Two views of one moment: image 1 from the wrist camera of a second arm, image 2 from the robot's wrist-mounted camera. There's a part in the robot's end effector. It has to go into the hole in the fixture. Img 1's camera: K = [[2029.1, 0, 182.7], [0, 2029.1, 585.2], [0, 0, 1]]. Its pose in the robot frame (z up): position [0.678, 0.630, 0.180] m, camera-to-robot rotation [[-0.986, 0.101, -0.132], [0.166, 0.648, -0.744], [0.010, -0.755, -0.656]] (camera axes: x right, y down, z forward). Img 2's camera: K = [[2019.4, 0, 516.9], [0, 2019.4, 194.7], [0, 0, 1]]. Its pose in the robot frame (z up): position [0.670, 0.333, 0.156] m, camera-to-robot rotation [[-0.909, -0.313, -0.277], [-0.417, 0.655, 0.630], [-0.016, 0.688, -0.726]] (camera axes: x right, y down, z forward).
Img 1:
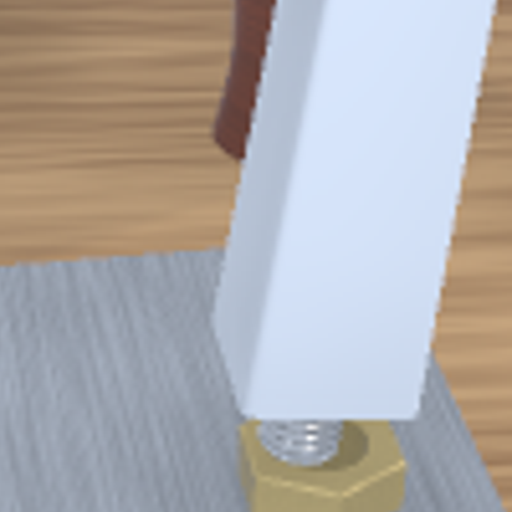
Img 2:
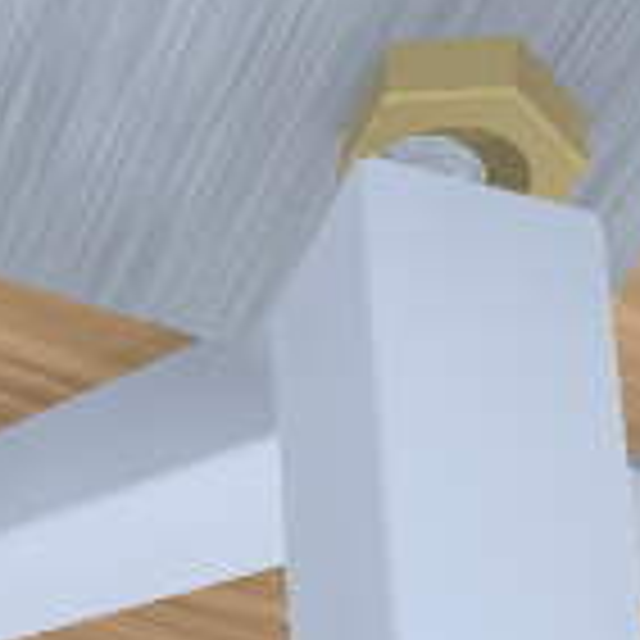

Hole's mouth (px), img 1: (321, 441)
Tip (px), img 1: (297, 442)
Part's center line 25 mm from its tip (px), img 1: (333, 261)
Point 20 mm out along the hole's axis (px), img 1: (331, 301)
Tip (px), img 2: (425, 174)
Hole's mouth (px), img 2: (462, 177)
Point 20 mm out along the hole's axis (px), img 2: (453, 355)
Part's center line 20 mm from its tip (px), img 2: (441, 360)
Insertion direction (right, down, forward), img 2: [0.02, -0.69, 0.73]
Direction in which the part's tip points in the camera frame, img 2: [-0.09, -0.72, 0.69]
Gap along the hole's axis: 0.7 mm
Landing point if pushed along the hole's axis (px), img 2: (426, 169)
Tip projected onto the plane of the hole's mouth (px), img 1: (297, 446)
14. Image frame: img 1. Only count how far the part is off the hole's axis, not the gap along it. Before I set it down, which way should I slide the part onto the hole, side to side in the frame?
Right
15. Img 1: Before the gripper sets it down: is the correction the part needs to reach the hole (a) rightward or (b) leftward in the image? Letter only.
a
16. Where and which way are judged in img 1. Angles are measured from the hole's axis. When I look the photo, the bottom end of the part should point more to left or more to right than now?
right
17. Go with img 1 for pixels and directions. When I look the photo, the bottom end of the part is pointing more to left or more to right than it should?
left
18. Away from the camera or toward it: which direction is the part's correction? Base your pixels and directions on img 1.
Away from the camera.
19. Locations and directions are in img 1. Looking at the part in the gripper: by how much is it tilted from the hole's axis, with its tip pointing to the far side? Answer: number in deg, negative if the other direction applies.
-2
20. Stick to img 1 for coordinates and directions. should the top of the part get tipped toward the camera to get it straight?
yes
